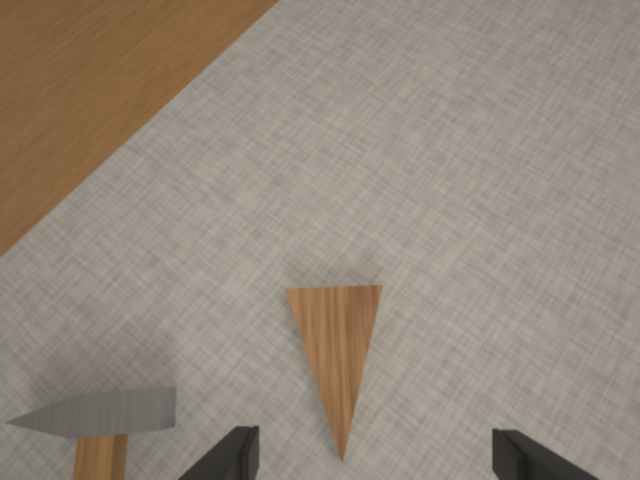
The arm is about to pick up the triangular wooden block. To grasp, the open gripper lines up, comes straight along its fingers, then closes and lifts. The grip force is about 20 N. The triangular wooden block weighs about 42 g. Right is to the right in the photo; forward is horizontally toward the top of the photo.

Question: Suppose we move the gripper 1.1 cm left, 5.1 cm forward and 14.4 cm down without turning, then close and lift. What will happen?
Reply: It slips out of the fingers as they lift.

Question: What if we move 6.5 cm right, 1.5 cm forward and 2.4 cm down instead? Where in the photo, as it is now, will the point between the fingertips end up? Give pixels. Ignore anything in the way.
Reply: (520, 401)

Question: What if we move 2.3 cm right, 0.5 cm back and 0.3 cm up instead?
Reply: (440, 465)

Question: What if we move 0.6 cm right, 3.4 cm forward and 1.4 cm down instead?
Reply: (382, 354)
